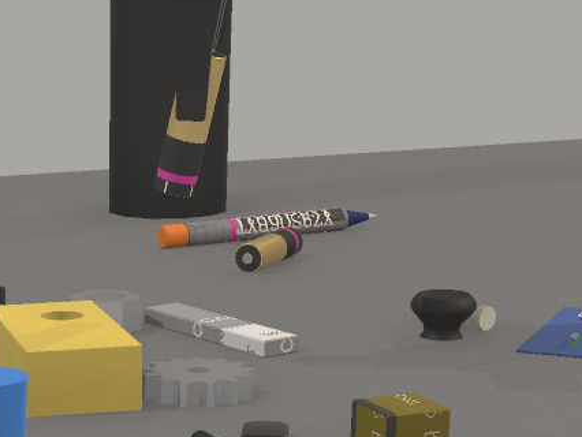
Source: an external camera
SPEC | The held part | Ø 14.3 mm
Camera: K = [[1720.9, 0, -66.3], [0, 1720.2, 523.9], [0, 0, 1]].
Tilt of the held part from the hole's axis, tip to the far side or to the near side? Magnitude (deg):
Far side, 6°
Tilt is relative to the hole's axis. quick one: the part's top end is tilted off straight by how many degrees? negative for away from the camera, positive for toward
+6°
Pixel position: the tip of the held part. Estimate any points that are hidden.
[173, 191]
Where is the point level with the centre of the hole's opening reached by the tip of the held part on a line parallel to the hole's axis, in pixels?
[171, 305]
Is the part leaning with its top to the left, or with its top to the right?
Top to the right
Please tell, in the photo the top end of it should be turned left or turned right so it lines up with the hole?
left
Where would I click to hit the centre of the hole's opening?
[61, 315]
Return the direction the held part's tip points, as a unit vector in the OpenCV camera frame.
[-0.17, 0.89, 0.43]
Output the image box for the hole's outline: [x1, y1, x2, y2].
[40, 311, 83, 320]
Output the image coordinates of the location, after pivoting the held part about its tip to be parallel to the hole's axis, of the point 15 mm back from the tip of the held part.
[174, 149]
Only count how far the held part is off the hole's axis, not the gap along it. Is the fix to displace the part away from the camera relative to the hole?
No
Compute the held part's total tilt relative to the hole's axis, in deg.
13°
